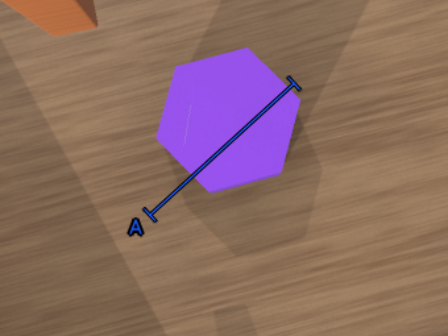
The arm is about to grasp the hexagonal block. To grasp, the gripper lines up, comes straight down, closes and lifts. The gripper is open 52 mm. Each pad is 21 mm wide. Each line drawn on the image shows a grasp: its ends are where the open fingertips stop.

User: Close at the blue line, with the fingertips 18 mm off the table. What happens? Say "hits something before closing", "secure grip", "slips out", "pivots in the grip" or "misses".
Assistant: secure grip
